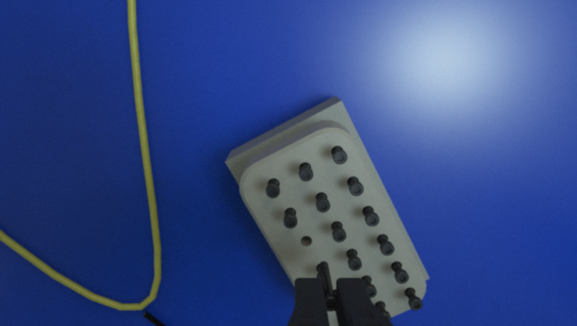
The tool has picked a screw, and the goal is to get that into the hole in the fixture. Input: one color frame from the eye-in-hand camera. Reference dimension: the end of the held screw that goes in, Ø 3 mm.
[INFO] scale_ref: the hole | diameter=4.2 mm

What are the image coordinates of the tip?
[323, 264]

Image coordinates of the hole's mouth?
[306, 241]

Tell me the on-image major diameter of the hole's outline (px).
12 px

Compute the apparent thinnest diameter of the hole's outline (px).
11 px

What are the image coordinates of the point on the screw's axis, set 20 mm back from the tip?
[329, 300]

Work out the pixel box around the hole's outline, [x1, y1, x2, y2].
[300, 235, 312, 246]

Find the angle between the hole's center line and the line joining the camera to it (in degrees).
26 degrees

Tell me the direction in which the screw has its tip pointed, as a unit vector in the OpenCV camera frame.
[0.00, -0.26, 0.97]

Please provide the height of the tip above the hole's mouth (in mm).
12.8 mm

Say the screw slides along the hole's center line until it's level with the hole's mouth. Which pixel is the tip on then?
[320, 247]

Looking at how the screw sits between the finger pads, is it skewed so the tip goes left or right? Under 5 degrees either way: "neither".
neither

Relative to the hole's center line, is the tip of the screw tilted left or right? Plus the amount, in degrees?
0 degrees

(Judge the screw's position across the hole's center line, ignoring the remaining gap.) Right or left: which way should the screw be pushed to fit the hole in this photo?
It should be pushed to the left.

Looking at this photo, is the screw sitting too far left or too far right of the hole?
It's sitting too far right.

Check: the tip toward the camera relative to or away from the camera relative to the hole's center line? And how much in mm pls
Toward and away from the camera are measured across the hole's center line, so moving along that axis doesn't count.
Away, 3.0 mm
